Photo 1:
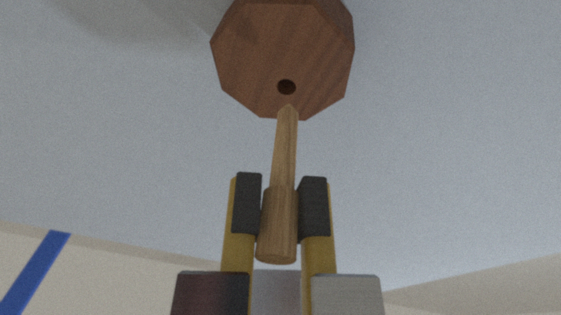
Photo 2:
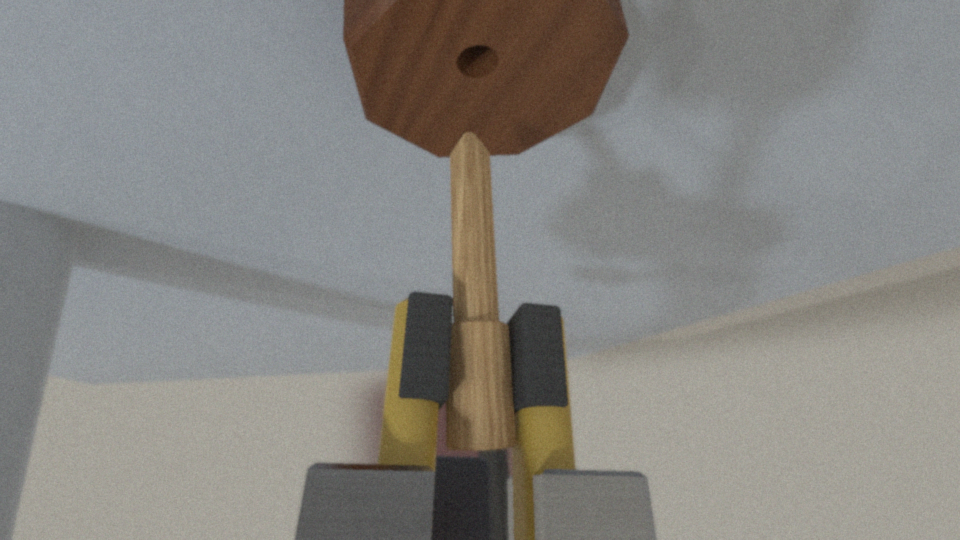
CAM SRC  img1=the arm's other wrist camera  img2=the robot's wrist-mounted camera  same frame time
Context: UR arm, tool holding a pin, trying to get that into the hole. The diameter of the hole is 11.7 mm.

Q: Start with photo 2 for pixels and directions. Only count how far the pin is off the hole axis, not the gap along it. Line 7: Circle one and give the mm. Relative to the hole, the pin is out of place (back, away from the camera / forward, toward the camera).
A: Back, away from the camera, 3.9 mm

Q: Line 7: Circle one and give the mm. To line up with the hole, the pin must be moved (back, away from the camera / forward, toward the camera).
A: Forward, toward the camera, 3.9 mm

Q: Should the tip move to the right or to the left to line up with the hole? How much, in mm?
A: Right, 4.3 mm

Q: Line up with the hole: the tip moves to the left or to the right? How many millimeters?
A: Right, 4.3 mm

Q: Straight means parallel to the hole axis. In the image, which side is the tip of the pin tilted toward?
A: Right

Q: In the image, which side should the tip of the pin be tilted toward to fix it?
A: Left

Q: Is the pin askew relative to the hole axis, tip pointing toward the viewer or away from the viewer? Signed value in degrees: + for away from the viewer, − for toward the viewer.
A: 0.5
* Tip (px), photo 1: [288, 106]
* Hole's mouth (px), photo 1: [286, 87]
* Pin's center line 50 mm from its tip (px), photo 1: [281, 190]
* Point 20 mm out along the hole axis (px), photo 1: [282, 110]
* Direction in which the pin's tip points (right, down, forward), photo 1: [0.08, -0.80, 0.59]
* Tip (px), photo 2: [469, 136]
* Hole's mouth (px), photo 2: [477, 62]
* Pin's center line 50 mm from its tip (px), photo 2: [476, 320]
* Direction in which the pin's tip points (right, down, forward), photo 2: [-0.04, -0.94, 0.33]
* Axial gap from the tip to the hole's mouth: 20.9 mm
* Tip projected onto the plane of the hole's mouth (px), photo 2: [463, 74]
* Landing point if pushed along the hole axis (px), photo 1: [292, 81]
